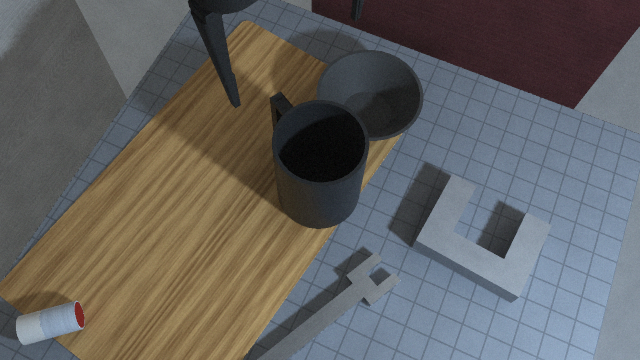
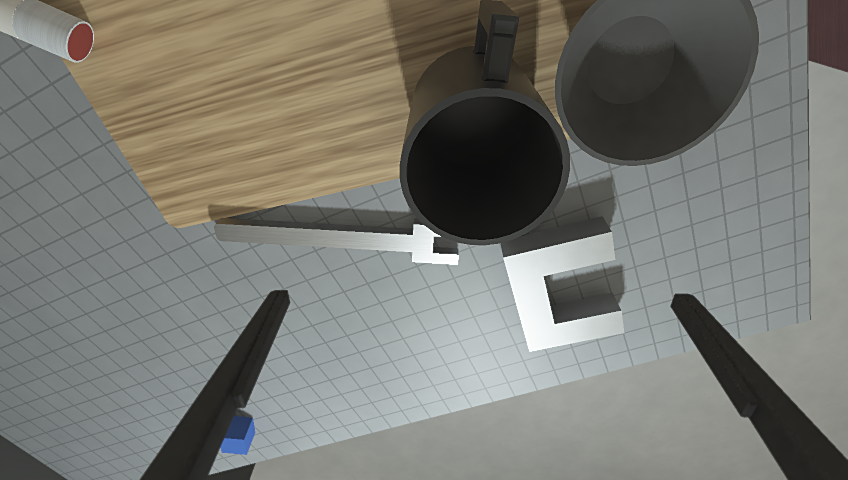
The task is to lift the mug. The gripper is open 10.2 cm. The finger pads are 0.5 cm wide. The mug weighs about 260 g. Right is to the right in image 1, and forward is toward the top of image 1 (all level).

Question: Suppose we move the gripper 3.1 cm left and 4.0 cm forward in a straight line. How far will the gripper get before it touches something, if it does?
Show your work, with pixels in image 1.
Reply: Path of the gripper's tip: [297, 60] to [254, 12]
Height above the table: 21.4 cm to 21.4 cm
Nothing is in the way.
Answer: All the way
